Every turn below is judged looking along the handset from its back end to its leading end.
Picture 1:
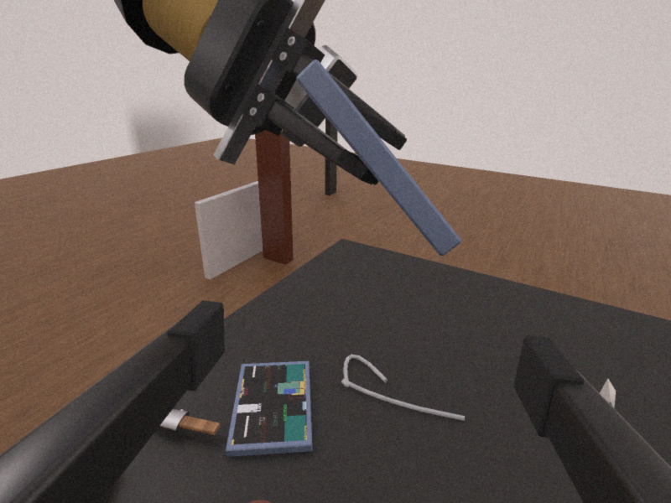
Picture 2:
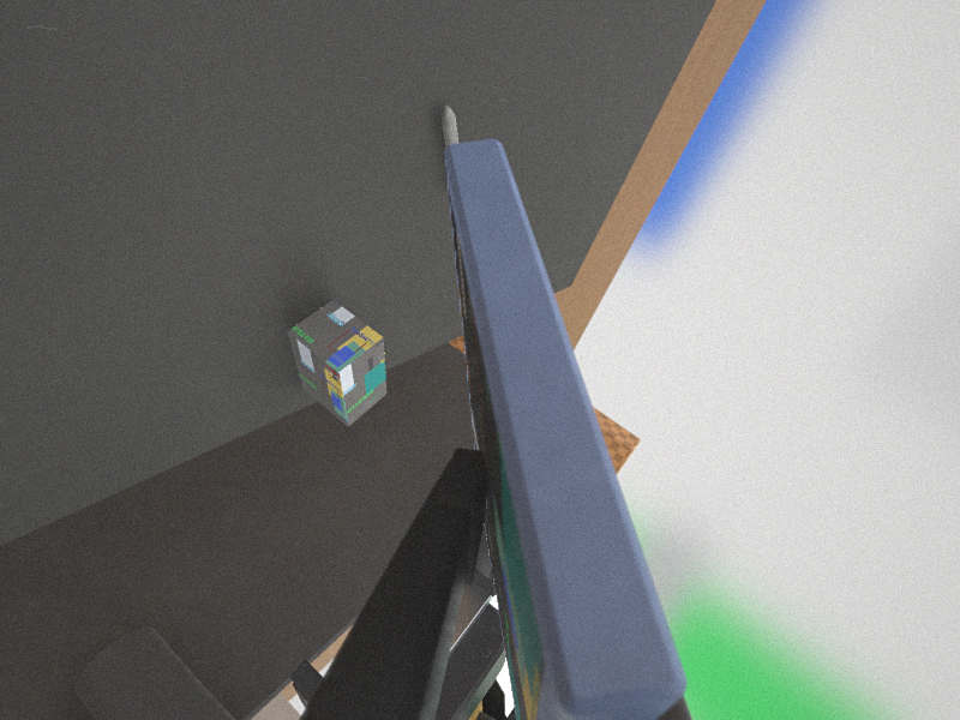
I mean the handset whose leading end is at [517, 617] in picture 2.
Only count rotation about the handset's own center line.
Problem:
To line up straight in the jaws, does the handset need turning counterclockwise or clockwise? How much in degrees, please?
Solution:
16° clockwise
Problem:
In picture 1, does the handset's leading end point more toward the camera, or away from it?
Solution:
Toward
